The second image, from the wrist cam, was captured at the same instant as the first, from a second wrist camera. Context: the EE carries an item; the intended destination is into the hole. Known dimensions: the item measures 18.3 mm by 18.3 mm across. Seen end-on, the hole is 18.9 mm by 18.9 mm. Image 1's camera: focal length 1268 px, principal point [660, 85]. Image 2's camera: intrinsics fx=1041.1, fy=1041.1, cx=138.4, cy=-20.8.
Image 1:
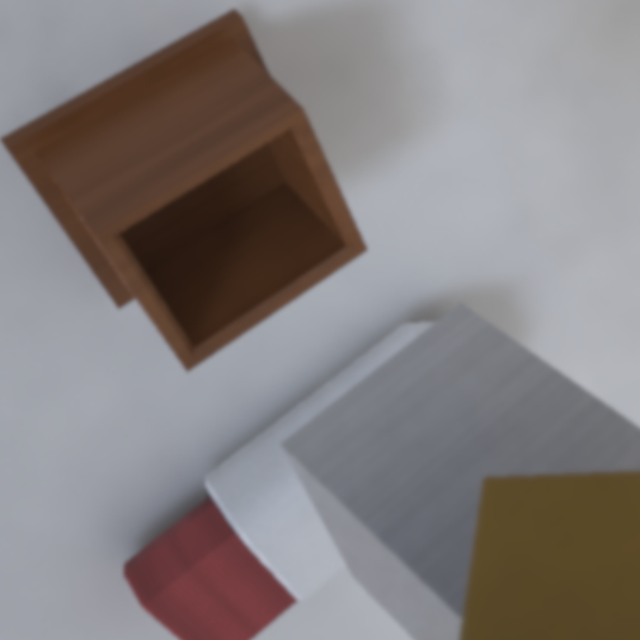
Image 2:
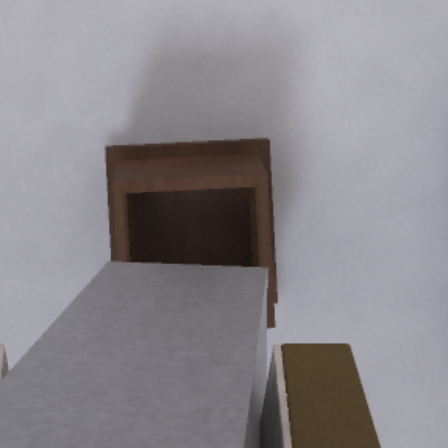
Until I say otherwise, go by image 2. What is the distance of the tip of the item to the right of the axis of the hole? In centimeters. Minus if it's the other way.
-0.17
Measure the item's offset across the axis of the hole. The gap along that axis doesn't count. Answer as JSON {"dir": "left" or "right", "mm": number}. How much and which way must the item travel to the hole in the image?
{"dir": "right", "mm": 1.7}
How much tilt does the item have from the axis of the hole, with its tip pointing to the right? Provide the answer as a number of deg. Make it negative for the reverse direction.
+7
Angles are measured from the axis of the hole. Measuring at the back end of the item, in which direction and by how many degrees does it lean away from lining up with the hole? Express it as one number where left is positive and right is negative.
+7°
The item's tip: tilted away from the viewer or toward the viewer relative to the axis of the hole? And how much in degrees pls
6 deg away
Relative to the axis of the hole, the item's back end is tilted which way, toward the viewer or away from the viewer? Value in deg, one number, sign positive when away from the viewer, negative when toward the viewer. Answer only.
-6
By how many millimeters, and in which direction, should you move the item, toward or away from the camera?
0.6 mm toward the camera
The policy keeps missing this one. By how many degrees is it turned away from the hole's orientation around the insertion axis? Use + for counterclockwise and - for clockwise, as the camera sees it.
-3°
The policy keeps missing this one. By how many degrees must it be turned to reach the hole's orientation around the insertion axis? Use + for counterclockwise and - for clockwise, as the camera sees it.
3°
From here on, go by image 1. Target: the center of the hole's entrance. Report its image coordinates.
[244, 243]
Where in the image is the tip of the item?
[399, 434]
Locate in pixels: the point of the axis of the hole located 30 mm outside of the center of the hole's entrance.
[395, 422]
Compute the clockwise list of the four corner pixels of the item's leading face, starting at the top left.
[289, 436], [446, 313], [493, 433], [352, 554]
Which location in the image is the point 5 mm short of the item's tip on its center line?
[433, 463]
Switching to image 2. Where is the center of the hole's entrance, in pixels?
[194, 254]
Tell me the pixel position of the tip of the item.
[187, 343]
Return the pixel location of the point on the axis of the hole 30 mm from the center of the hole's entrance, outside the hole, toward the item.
[201, 329]
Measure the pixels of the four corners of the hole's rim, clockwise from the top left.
[126, 194], [255, 187], [261, 315], [133, 321]
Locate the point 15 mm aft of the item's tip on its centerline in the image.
[172, 384]
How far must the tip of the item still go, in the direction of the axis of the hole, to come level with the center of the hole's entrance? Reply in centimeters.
3.26 cm
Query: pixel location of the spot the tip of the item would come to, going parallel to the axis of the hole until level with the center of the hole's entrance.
[182, 259]
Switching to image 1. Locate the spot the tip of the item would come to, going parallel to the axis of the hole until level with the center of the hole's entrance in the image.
[232, 236]
